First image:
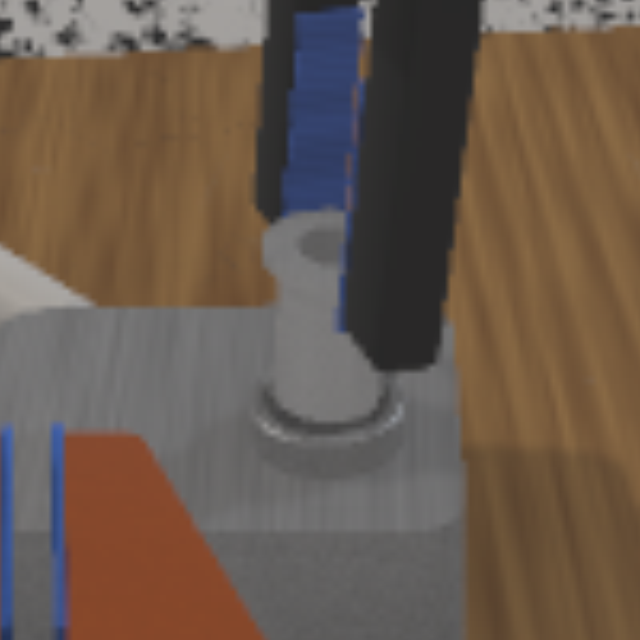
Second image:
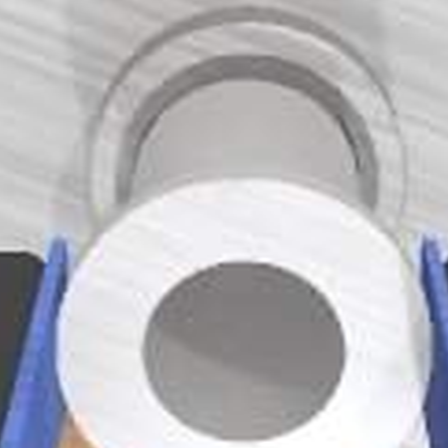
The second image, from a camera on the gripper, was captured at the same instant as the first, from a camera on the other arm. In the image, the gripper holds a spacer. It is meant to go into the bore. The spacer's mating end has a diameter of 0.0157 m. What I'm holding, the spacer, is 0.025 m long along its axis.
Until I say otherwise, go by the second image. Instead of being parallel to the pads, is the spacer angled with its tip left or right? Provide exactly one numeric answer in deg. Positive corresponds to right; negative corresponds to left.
0

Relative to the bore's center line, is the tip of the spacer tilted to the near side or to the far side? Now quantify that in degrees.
6 degrees to the near side

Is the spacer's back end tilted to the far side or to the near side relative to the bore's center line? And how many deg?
6 degrees to the far side

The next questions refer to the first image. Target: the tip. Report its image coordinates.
(325, 391)

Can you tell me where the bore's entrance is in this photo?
(326, 396)

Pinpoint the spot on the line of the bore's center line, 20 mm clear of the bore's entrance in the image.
(322, 282)

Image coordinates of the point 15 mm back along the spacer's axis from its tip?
(332, 305)

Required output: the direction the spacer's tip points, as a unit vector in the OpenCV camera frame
[0.00, 0.86, 0.51]

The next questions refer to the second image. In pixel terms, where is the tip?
(245, 185)

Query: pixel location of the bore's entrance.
(246, 182)

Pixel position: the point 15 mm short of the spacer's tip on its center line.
(244, 277)

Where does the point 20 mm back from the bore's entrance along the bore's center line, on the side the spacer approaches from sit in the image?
(247, 279)

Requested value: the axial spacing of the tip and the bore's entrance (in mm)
0.9

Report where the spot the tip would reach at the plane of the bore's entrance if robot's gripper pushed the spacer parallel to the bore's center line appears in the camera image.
(245, 181)

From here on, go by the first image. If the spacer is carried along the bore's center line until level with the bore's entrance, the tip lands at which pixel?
(325, 397)
